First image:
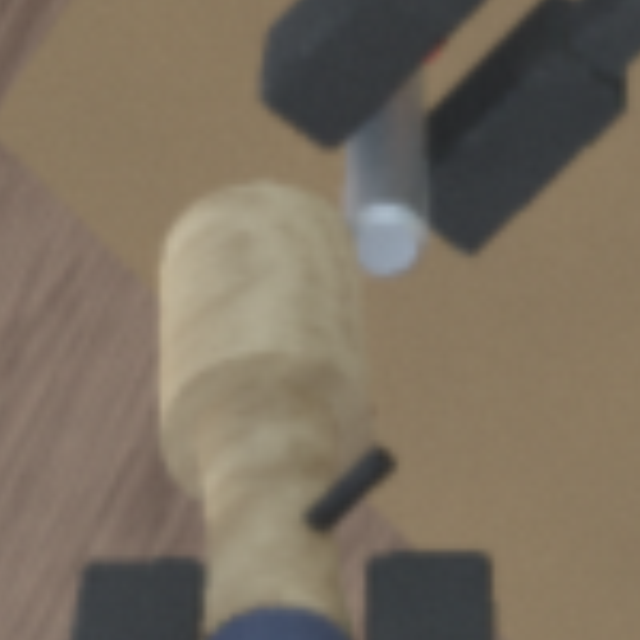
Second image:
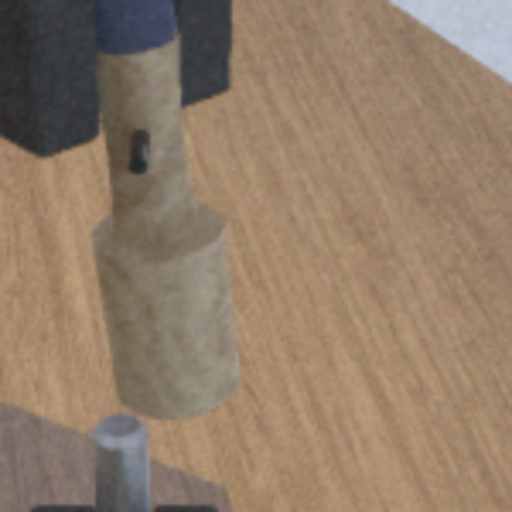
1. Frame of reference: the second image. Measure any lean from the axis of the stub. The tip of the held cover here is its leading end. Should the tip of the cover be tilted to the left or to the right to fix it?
The tip should be tilted to the left.
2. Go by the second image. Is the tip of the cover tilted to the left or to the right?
The tip is tilted to the right.
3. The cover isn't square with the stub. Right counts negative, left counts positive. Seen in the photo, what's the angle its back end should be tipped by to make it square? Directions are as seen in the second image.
-5.9°
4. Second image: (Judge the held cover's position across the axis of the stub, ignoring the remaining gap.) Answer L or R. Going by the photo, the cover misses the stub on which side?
R
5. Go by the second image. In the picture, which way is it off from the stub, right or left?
right
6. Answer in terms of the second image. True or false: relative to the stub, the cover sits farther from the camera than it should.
True
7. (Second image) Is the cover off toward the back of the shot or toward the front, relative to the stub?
Toward the back
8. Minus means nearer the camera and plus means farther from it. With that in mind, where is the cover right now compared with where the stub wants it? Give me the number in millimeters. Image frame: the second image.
+4.9 mm
